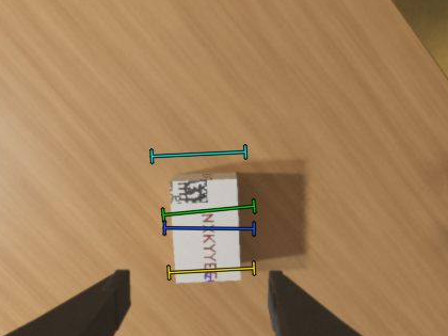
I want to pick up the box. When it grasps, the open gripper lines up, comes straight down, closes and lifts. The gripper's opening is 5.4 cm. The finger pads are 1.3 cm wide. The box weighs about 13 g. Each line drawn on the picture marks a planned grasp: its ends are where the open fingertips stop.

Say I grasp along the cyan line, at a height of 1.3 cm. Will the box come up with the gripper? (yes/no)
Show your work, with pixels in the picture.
Open fingertips: [151, 156] and [245, 151]
Way in: clear.
Between the pads: nothing. They close 0.7 cm to the side of it.
Answer: no
